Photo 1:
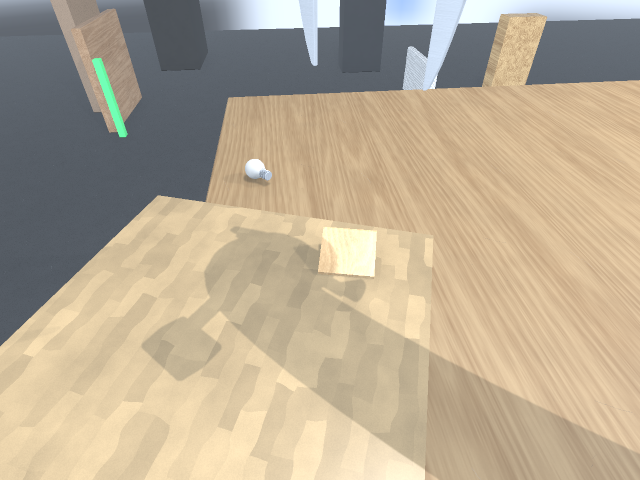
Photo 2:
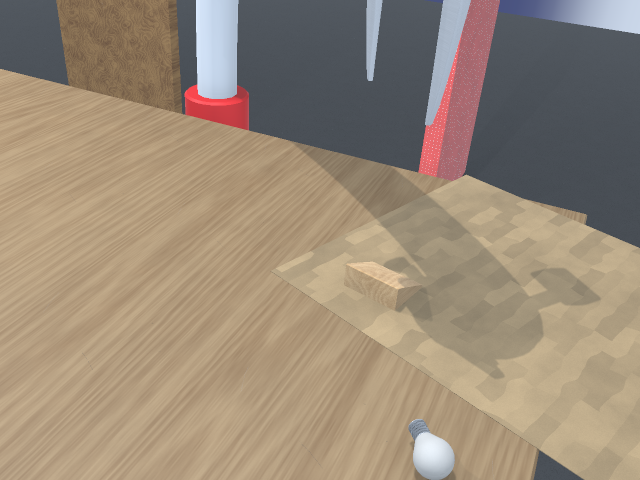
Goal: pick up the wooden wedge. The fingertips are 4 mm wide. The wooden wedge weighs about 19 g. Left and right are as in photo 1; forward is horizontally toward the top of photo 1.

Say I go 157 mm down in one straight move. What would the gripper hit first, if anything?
Nothing
